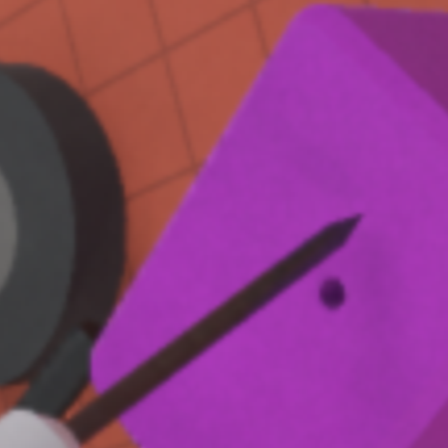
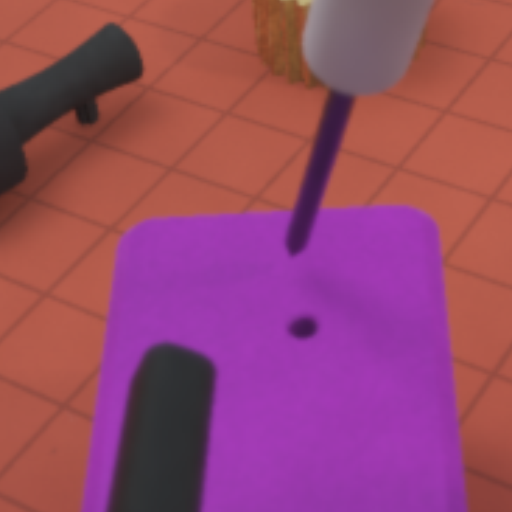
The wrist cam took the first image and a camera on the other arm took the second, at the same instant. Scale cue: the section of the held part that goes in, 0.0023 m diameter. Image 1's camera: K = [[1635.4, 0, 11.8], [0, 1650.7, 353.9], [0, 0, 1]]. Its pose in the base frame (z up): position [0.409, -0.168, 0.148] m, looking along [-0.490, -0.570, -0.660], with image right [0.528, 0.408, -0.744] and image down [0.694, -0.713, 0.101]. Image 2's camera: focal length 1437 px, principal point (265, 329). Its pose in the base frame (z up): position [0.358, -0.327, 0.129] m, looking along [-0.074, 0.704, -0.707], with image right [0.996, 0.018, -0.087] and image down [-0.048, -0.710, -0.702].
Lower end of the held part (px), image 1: (361, 215)
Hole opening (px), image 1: (329, 293)
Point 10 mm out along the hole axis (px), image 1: (254, 303)
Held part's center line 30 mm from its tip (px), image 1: (108, 406)
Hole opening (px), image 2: (303, 326)
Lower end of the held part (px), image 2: (291, 256)
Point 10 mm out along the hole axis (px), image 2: (295, 245)
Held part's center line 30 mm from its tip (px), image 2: (341, 96)
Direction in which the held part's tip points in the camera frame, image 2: [-0.11, 0.36, 0.93]
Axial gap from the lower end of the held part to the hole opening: 1.5 mm
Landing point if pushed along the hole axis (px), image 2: (292, 267)
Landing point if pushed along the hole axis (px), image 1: (372, 214)

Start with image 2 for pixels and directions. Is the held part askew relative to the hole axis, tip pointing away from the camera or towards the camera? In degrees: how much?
Away, 24.3 deg

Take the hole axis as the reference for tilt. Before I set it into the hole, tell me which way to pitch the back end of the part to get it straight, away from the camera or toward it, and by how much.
Away from the camera by 24.3°

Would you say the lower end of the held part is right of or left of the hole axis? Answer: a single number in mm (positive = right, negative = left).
-0.4

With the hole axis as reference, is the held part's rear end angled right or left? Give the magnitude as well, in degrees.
Right, 9.7 deg

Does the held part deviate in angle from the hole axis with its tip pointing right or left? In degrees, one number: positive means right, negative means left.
-9.7

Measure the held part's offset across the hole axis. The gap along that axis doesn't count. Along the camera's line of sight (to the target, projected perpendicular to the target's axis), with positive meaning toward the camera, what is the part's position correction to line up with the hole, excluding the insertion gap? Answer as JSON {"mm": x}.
{"mm": 8.0}

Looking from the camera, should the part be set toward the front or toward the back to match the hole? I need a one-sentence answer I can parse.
It should be set toward the front.
